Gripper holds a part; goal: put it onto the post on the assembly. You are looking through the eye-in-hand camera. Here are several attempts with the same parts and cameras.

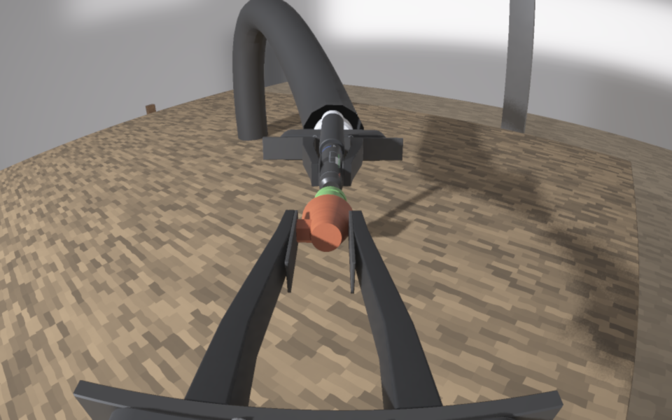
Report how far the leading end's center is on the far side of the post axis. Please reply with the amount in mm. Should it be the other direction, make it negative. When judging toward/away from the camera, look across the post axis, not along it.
0.4
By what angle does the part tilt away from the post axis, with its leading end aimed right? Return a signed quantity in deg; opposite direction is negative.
1
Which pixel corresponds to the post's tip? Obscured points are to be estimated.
(330, 188)
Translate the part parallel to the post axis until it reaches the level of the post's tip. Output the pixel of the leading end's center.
(330, 189)

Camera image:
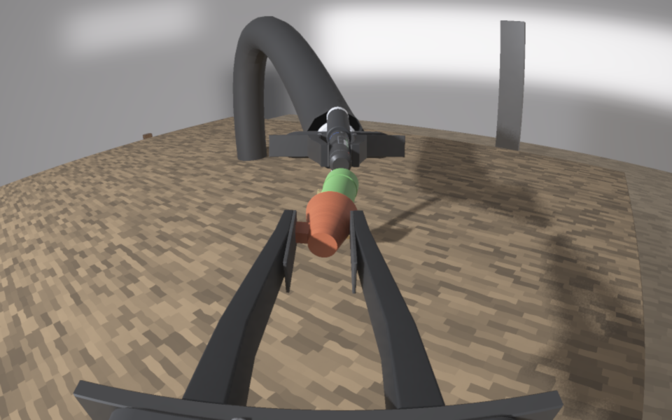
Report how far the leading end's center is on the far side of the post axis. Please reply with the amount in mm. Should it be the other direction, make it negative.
0.1
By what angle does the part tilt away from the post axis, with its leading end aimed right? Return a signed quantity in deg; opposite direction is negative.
9
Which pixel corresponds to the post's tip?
(340, 165)
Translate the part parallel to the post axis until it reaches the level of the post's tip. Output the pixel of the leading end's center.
(340, 165)
